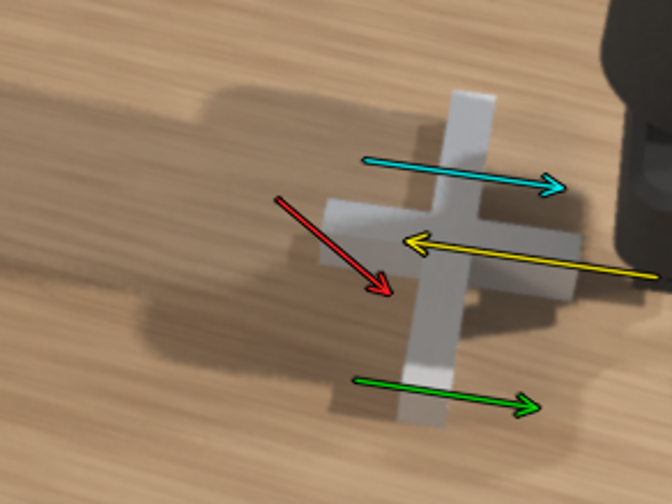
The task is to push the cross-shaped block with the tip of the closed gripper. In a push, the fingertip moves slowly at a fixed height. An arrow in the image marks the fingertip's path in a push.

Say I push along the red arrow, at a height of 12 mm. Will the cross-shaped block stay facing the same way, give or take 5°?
No
